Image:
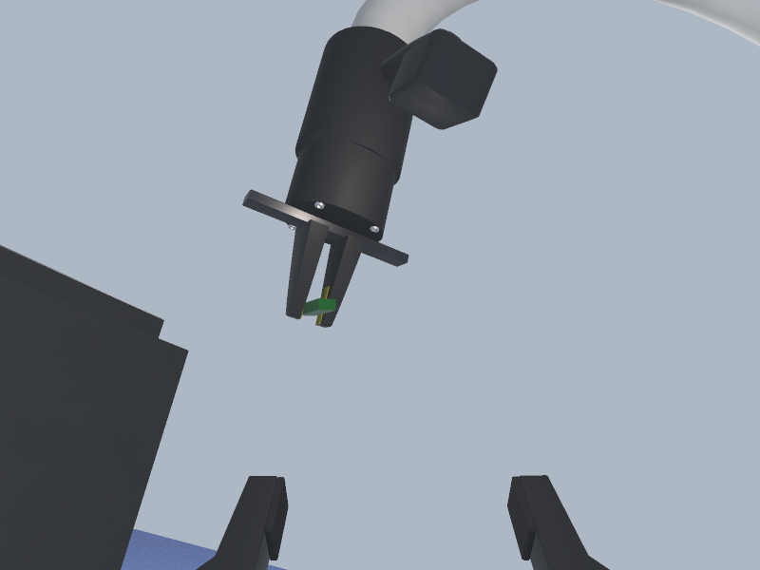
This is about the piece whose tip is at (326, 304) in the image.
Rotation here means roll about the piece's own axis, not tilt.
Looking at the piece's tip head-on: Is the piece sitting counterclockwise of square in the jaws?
Yes

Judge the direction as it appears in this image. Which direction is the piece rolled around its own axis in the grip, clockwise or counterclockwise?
Counterclockwise

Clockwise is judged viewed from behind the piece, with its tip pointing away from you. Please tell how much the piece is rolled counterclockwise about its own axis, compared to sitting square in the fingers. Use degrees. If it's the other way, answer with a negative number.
-15.0

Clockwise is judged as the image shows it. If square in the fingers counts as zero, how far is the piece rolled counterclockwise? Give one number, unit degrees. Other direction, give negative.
15.0
